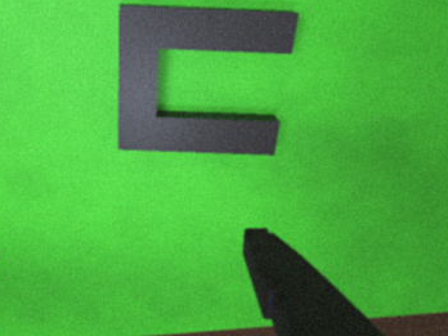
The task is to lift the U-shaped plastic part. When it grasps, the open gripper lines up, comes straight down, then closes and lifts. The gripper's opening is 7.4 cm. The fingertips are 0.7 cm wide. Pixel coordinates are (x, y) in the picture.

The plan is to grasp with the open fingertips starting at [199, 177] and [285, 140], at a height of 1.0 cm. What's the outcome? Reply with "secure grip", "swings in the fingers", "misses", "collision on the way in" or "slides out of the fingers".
slides out of the fingers
